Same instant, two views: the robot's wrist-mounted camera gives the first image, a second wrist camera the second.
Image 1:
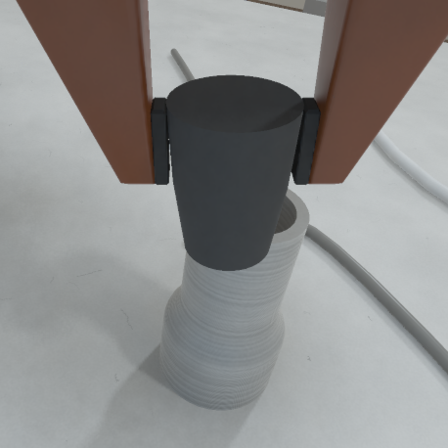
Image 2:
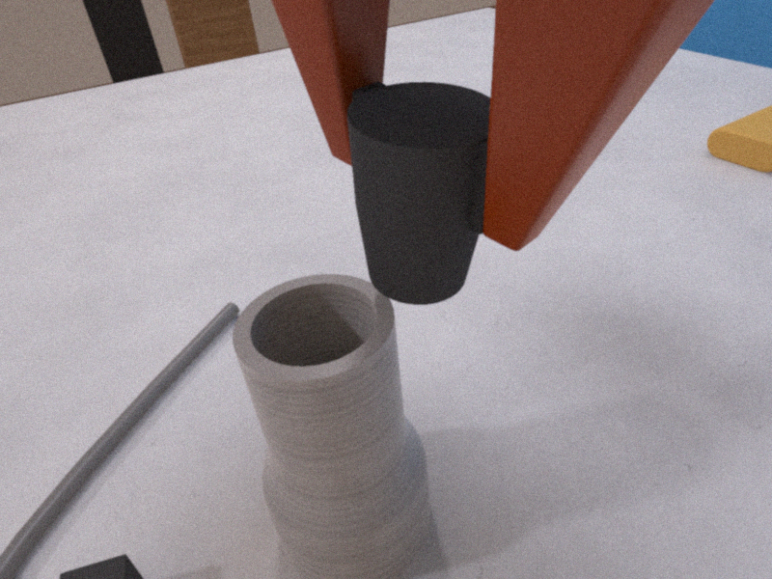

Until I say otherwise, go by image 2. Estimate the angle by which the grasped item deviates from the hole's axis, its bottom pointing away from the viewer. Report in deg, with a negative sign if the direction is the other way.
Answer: 5.2

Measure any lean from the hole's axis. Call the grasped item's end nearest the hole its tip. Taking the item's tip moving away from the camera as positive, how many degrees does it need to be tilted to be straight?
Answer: -5.2°

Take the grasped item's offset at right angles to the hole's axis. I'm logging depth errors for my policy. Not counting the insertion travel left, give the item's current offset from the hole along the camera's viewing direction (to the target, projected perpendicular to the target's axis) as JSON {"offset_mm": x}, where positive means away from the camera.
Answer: {"offset_mm": 6}

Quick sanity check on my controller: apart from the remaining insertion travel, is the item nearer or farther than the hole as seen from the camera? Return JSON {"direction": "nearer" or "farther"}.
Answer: {"direction": "farther"}

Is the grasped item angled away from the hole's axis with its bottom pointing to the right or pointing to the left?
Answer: left

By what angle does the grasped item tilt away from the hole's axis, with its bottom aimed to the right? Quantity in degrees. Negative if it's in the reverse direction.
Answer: -4.2

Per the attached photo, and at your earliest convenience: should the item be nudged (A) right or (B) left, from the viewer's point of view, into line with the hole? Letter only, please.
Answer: B

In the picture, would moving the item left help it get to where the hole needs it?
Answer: Yes

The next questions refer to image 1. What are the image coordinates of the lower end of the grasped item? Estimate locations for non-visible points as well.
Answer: (226, 242)

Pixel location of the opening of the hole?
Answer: (251, 206)

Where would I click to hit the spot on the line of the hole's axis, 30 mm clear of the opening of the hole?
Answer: (280, 81)

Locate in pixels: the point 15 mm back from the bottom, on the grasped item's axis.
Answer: (230, 178)

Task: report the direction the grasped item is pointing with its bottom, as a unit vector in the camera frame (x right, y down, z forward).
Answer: [0.00, 0.75, 0.67]

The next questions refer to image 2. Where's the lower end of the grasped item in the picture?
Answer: (417, 271)

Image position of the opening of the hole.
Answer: (313, 321)

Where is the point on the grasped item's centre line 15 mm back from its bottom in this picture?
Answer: (421, 200)

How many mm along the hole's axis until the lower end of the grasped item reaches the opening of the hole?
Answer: 3 mm

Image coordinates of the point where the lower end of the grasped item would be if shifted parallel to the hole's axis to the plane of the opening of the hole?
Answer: (418, 286)

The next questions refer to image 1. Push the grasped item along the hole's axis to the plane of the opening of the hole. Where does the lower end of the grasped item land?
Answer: (224, 254)
